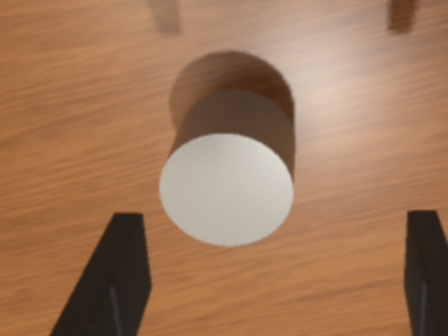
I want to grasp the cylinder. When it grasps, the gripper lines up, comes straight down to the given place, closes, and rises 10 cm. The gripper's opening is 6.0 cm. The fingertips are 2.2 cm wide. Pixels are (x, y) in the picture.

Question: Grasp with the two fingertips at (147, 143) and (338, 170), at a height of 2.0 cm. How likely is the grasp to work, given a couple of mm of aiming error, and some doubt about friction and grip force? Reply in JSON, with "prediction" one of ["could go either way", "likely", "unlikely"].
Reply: {"prediction": "likely"}
